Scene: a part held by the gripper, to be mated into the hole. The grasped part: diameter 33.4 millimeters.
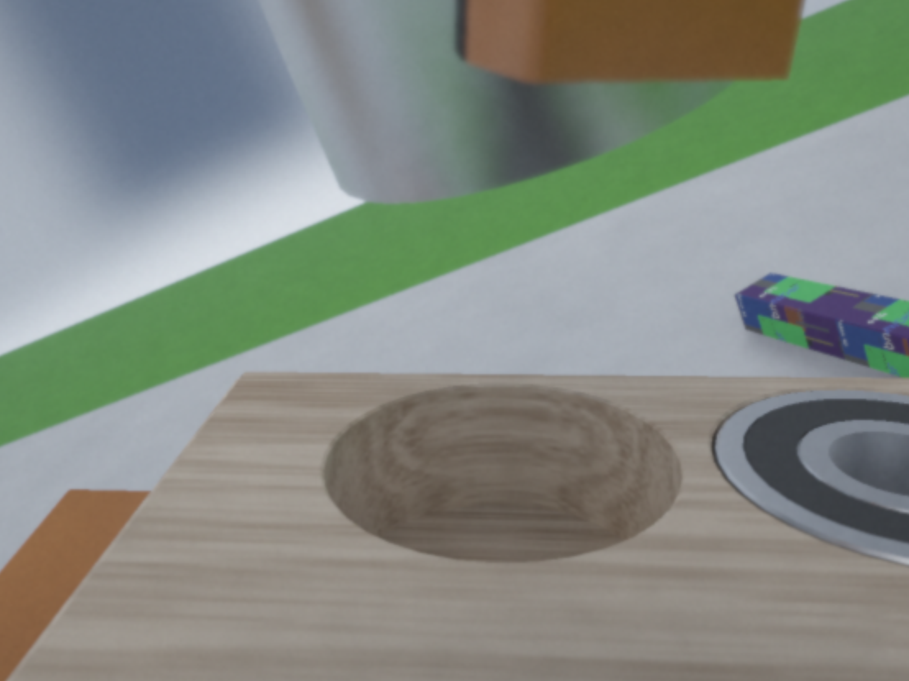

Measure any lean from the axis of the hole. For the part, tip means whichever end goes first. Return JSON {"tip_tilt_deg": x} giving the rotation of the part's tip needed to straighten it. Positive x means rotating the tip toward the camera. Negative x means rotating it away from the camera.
{"tip_tilt_deg": 9}
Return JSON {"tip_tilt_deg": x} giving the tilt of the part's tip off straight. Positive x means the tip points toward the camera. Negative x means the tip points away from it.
{"tip_tilt_deg": -9}
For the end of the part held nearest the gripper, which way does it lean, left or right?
left
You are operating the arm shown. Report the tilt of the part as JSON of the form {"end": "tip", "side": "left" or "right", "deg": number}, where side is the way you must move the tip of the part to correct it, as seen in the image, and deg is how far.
{"end": "tip", "side": "left", "deg": 17}
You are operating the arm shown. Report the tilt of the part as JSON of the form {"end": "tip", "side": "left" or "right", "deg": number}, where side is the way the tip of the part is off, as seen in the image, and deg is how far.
{"end": "tip", "side": "right", "deg": 17}
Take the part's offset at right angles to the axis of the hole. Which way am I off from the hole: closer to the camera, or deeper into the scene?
Closer to the camera.
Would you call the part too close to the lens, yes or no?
Yes
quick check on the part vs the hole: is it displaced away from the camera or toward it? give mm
toward the camera, 4 mm
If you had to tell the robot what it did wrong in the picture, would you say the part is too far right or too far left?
I'd say it's too far right.
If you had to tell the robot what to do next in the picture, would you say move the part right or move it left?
I'd say move it left.
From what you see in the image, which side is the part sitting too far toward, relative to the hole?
The right
